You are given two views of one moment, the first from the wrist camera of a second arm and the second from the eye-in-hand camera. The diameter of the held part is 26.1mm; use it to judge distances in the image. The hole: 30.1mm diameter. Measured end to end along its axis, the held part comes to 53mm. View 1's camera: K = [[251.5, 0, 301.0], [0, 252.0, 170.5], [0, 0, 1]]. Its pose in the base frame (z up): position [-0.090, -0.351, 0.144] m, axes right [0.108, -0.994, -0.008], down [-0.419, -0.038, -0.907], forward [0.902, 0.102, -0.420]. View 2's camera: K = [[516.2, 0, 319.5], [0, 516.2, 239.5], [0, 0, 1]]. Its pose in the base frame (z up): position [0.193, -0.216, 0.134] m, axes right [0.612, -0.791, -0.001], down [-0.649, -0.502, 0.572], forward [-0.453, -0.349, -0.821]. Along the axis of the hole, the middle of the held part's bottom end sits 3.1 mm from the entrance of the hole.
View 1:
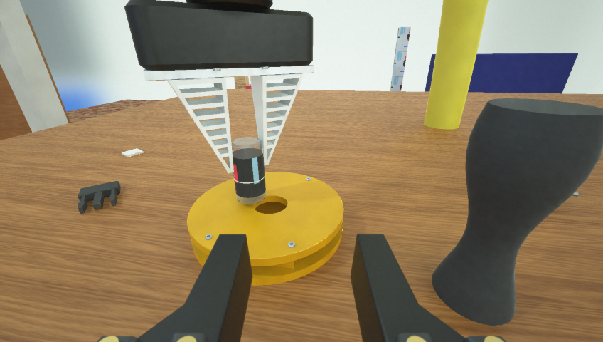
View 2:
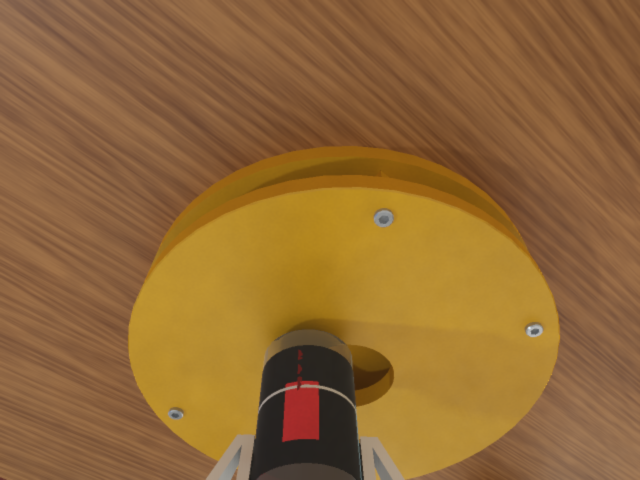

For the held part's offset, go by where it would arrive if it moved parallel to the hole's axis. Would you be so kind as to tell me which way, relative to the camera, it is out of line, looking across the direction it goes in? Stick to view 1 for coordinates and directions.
Away from the camera

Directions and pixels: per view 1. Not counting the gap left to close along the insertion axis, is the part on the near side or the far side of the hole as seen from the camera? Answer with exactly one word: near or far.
far

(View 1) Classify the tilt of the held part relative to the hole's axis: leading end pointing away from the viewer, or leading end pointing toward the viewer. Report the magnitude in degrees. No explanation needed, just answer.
Toward, 1°

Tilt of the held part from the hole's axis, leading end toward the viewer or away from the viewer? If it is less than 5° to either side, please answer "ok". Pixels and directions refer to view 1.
ok
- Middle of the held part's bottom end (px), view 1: (251, 198)
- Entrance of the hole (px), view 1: (270, 204)
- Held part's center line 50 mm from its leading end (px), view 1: (246, 144)
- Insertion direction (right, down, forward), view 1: [0.01, 0.91, 0.42]
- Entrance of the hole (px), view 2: (347, 377)
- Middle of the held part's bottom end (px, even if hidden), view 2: (308, 356)
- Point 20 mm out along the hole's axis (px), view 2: (350, 432)
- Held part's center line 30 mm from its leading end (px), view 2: (307, 446)
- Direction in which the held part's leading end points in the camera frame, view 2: [-0.01, -0.57, 0.82]
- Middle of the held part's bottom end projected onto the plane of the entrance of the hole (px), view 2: (308, 348)
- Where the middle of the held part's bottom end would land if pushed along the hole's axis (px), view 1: (252, 201)
